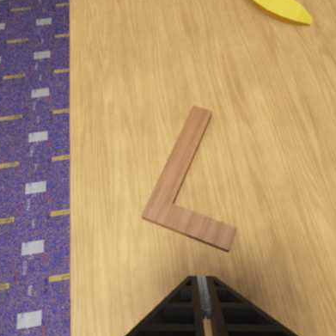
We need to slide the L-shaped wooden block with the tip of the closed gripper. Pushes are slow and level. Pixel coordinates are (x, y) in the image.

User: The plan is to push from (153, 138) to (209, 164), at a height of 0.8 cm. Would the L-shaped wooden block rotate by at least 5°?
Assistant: Yes.
